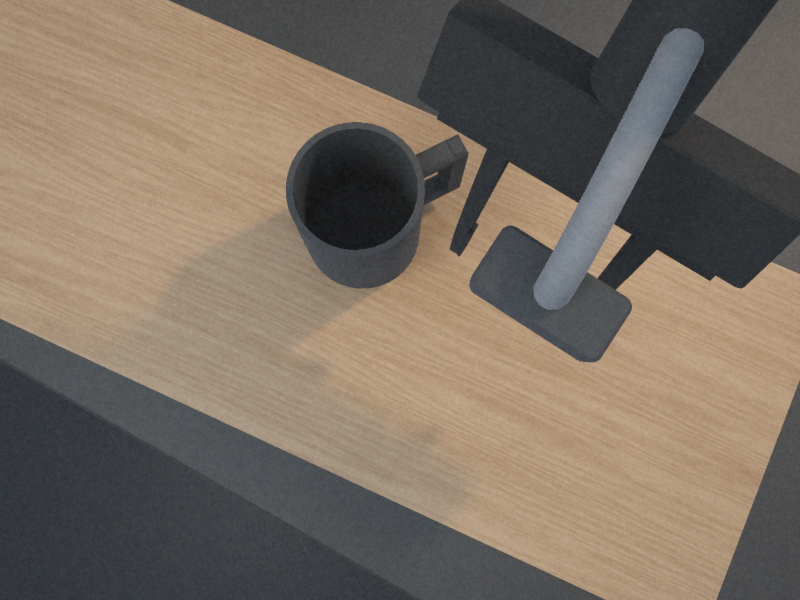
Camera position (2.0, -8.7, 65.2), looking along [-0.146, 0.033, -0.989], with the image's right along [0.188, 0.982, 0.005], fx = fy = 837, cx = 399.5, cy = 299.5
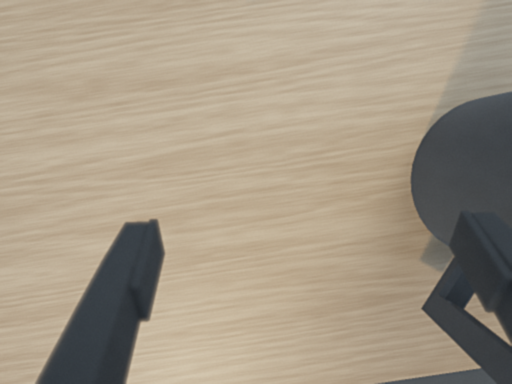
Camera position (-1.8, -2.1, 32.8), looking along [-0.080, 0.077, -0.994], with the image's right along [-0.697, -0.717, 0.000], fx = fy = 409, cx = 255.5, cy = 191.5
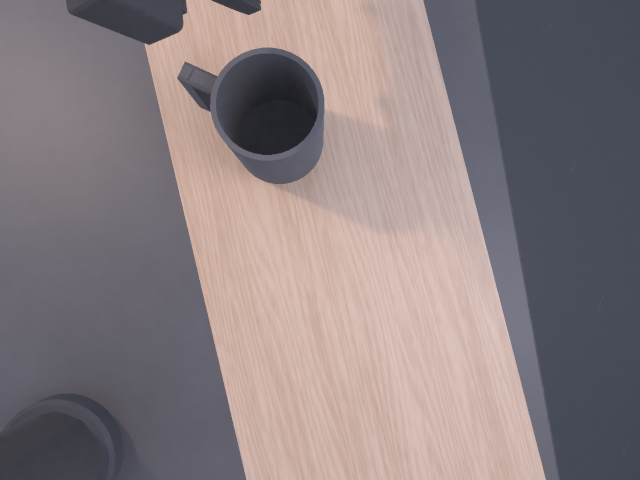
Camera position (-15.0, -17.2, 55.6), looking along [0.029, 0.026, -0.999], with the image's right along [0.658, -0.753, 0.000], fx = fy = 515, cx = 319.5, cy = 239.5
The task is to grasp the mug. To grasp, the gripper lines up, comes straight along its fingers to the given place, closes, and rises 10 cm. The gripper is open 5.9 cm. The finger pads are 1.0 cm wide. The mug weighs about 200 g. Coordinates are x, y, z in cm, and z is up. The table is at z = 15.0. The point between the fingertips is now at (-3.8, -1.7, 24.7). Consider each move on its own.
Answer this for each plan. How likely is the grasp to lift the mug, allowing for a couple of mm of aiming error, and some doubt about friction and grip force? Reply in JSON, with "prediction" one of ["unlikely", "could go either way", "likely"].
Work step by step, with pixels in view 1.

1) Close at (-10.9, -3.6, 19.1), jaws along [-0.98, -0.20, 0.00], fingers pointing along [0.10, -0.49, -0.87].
Open fingertips: (421, 138) and (461, 231)
Their height above the table: 4.1 cm
Way in: clear.
The fingers overlap it by 3.3 cm from their tips.
Width at the pads: 1.1 cm
Once gripped, the pads press on it head-on.
Weight: about 200 g
Center of mass: (370, 210)
The pads can hold that.
Answer: {"prediction": "likely"}

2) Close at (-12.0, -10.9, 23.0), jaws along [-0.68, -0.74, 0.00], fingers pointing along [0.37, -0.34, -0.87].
Open fingertips: (258, 139) and (353, 197)
Their height above the table: 8.0 cm
Way in: clear.
The fingers overlap it by 2.2 cm from their tips.
Width at the pads: 0.5 cm
Once gripped, the pads press on it head-on.
Weight: about 200 g
Center of mass: (370, 210)
The pads can hold that.
Answer: {"prediction": "likely"}

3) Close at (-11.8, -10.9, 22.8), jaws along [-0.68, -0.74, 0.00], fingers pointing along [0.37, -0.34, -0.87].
Open fingertips: (259, 144) and (354, 202)
Their height above the table: 7.8 cm
Way in: clear.
The fingers overlap it by 2.2 cm from their tips.
Width at the pads: 0.5 cm
Once gripped, the pads press on it about 5° from head-on.
Weight: about 200 g
Center of mass: (370, 210)
The pads can hold that.
Answer: {"prediction": "likely"}

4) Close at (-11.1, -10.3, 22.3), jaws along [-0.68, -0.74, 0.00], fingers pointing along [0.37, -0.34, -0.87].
Open fingertips: (274, 158) and (368, 215)
Their height above the table: 7.3 cm
Way in: clear.
The fingers overlap it by 3.0 cm from their tips.
Width at the pads: 0.6 cm
Once gripped, the pads press on it about 10° from head-on.
Weight: about 200 g
Center of mass: (370, 210)
The pads can hold that.
Answer: {"prediction": "likely"}
